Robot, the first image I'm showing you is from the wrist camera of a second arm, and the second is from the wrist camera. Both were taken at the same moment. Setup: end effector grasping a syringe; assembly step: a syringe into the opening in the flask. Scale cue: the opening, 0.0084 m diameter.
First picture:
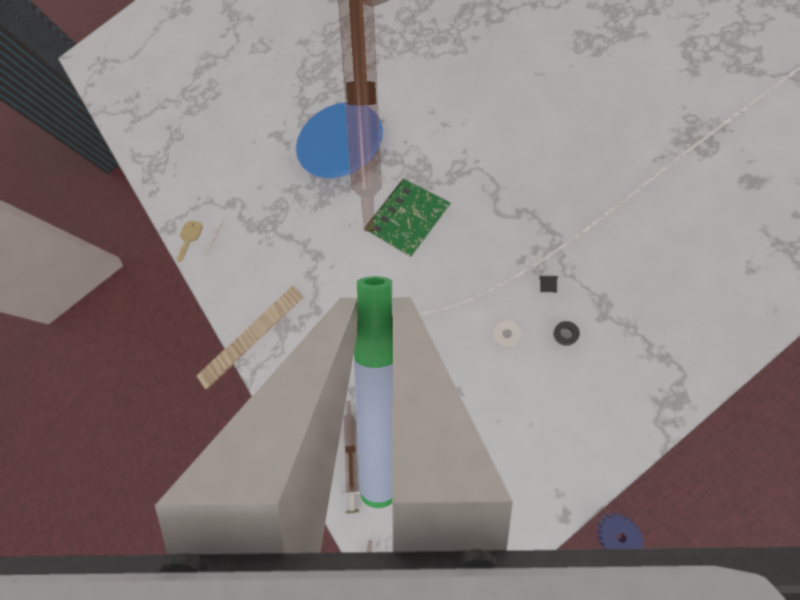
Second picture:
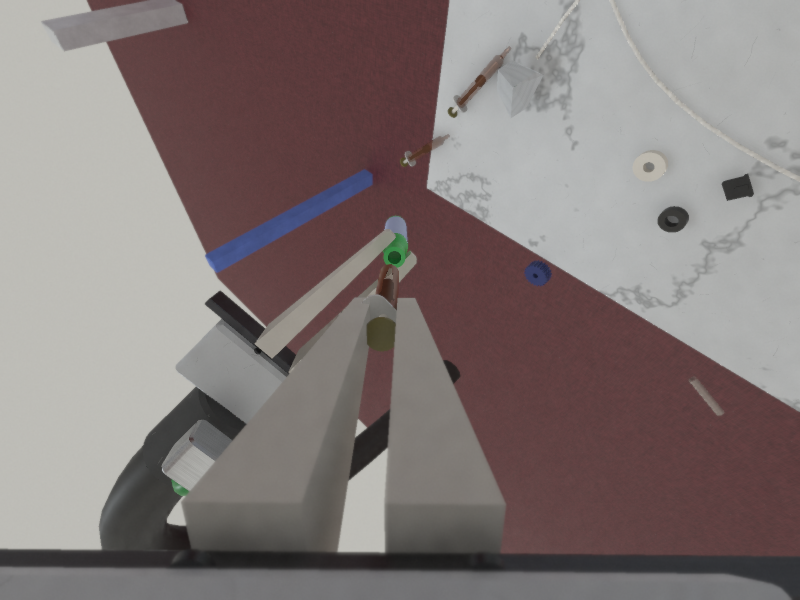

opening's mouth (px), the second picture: (394, 257)
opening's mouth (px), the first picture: (374, 281)
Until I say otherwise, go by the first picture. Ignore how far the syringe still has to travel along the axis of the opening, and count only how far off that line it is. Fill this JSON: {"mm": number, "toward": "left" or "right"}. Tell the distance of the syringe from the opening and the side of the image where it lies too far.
{"mm": 1.4, "toward": "left"}
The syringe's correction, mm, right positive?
1.4 mm
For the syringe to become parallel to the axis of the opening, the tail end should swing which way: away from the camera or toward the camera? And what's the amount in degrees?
toward, 1°
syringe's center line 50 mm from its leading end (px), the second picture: (386, 293)
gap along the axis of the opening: 19.9 mm
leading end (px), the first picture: (369, 230)
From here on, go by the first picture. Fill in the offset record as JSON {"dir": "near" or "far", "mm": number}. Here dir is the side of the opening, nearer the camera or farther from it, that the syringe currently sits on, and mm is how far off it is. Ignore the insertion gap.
{"dir": "near", "mm": 1.7}
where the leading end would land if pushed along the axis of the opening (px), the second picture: (391, 257)
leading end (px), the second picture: (390, 266)
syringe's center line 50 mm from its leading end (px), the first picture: (360, 72)
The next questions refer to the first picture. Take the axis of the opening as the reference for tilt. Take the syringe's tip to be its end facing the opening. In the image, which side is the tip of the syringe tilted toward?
Right
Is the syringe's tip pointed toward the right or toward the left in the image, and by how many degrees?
Toward the right, 2°
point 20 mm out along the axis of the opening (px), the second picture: (394, 266)
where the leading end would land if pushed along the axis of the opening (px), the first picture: (370, 283)
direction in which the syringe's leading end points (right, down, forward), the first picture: [0.03, 0.93, 0.35]
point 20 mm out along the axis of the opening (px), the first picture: (373, 229)
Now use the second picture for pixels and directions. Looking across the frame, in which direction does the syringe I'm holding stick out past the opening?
To the left.
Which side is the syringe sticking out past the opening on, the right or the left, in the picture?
left
